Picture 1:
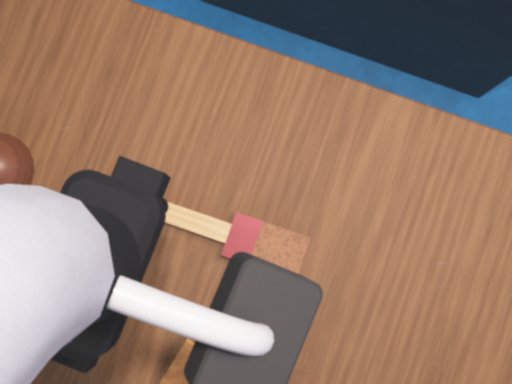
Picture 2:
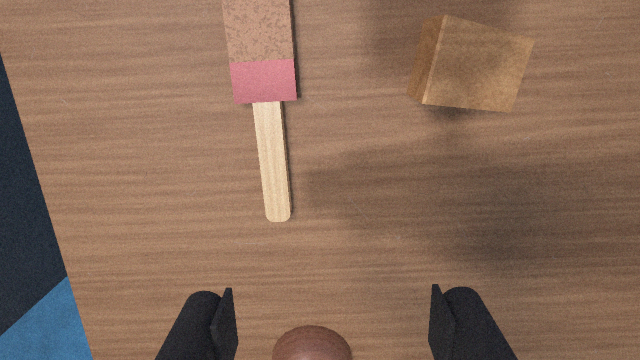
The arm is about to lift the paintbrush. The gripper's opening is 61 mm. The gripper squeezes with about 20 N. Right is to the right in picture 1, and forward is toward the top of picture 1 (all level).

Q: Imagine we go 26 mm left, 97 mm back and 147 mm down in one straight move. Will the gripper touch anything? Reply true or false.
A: false
